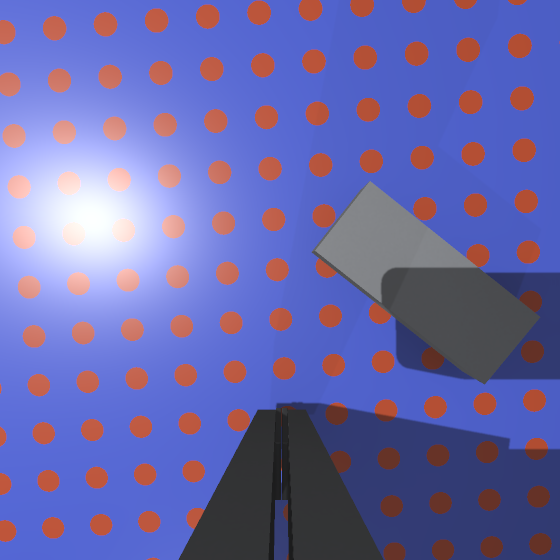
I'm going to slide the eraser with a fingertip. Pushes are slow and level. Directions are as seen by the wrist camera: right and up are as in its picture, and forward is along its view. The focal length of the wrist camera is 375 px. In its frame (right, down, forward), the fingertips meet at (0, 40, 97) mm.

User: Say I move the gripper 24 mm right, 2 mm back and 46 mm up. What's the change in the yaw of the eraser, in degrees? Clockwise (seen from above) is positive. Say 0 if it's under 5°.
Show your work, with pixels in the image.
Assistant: The push goes from (281, 433) to (376, 256).
In the image, it goes mostly up.
The center of mass is at (419, 282).
The push's line passes left of the center of mass.
Pushing up, left of the center of mass, turns it clockwise.
Answer: 33
